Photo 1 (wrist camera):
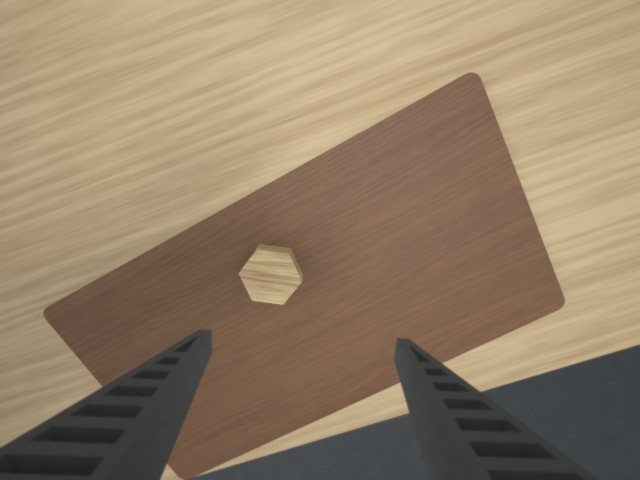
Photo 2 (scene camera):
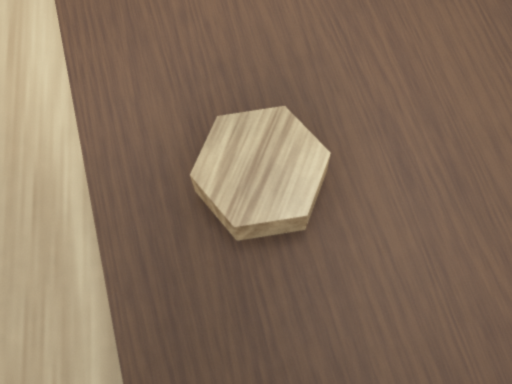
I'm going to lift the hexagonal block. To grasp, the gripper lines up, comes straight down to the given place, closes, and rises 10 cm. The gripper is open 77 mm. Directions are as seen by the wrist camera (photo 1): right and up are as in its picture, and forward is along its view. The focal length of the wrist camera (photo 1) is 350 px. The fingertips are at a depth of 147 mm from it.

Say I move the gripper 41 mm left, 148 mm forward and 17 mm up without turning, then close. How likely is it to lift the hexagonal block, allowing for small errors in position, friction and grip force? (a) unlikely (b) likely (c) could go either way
b
